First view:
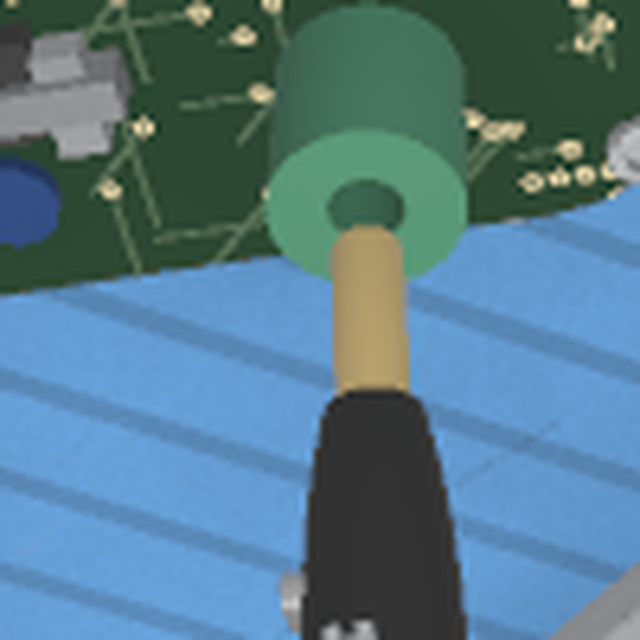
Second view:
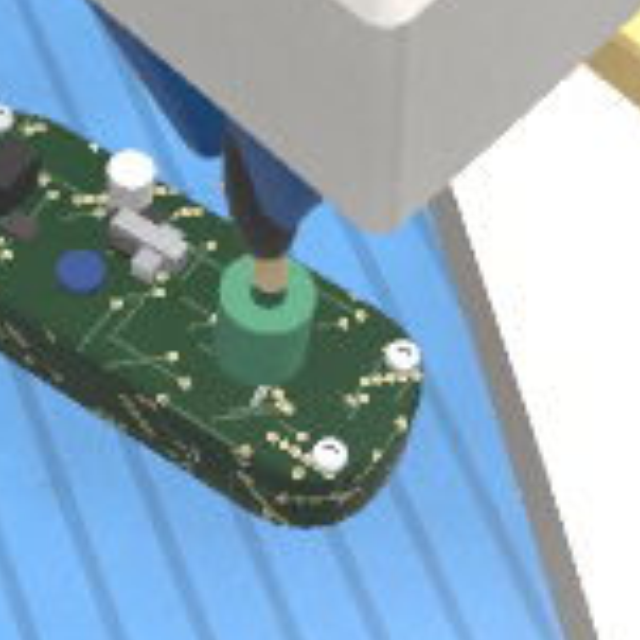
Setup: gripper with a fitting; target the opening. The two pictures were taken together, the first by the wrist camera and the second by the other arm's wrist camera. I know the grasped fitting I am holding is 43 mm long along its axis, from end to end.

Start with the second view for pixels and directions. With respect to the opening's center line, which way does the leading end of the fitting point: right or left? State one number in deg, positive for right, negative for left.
5
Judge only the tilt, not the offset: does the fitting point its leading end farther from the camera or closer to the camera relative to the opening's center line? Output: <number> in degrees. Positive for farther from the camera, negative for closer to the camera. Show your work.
If it were straight, the fitting would be seen about 34° from end-on
It's seen about 23° from end-on
Its back end leans 34 - 23 = 11° closer to the camera, so its leading end points farther from the camera
=> 11
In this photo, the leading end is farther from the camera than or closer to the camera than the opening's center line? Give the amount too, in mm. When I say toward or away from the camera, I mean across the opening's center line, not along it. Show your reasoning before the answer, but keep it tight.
The second view: leading end at x=270, y=278, opening at x=267, y=292
The first view: leading end at x=366, y=244, opening at x=366, y=210
Let g be the gap along the axis, d the offset away from the second view's camera, and s the offset to the right in the second view
s ≈ 0.1 mm
In the second view it looks 1.7 mm out along the axis: 0.56 g + 0.83 d = 1.7
In the first view it looks 2.0 mm out along the axis: 0.64 g - 0.6 d - 0.48 s = 2.0
Solving: g = 3.1 mm, d = -0.1 mm
=> 0.1 mm closer
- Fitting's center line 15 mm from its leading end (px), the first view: x=376, y=464
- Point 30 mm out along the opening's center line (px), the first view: x=357, y=595
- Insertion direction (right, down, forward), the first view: [0.04, -0.59, 0.81]
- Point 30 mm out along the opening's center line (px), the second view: x=291, y=143
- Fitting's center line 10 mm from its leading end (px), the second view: x=268, y=245
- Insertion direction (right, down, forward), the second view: [0.01, 0.51, 0.86]
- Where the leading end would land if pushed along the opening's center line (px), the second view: x=268, y=292
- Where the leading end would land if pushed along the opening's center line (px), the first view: x=367, y=210
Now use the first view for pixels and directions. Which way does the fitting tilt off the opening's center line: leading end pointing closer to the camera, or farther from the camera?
Closer
